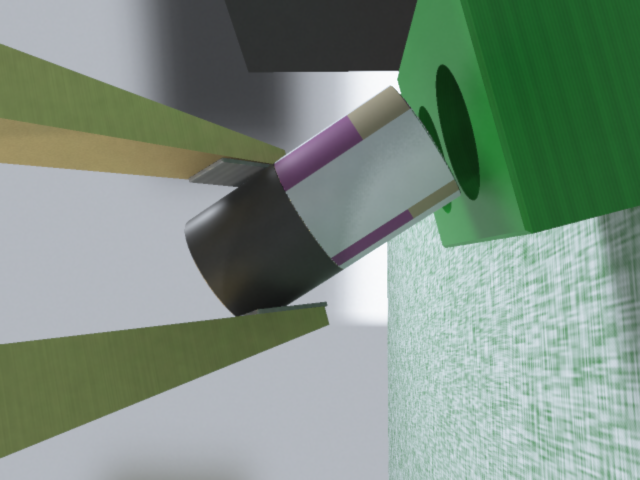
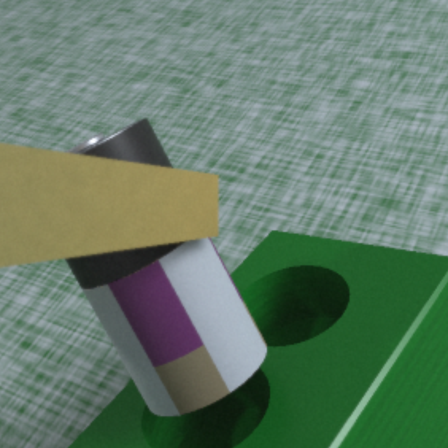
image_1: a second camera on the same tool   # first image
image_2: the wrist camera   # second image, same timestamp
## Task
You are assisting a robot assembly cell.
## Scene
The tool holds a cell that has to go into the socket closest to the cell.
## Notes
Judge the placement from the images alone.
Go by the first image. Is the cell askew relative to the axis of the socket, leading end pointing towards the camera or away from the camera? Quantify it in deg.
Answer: Towards, 4°
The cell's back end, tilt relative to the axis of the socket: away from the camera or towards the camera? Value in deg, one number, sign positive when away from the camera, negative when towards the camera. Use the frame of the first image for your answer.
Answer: 4
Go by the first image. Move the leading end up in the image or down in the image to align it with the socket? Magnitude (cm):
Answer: Down, 0.04 cm
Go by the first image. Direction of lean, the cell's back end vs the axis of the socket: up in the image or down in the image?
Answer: Down
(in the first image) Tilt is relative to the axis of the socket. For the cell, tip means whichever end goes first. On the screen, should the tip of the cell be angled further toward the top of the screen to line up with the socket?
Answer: No
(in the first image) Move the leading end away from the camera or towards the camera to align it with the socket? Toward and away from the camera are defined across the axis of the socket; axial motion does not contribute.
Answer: Towards
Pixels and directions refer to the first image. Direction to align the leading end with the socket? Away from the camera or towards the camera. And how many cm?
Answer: Towards, 0.31 cm
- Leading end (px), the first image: (426, 139)
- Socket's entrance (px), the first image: (456, 133)
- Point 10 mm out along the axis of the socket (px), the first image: (406, 147)
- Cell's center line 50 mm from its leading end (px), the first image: (222, 273)
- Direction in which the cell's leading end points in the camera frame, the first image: [0.83, -0.54, -0.14]
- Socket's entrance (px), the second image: (204, 404)
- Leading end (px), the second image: (207, 375)
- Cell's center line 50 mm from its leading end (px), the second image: (84, 149)
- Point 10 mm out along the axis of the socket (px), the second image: (187, 368)
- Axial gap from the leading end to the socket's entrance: 0.54 cm
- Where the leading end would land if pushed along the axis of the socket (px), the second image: (216, 394)
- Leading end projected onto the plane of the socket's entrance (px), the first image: (452, 132)
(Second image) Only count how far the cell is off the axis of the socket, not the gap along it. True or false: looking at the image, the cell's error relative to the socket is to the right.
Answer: True
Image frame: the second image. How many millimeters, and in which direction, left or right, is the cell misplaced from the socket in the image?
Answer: 3.0 mm, right
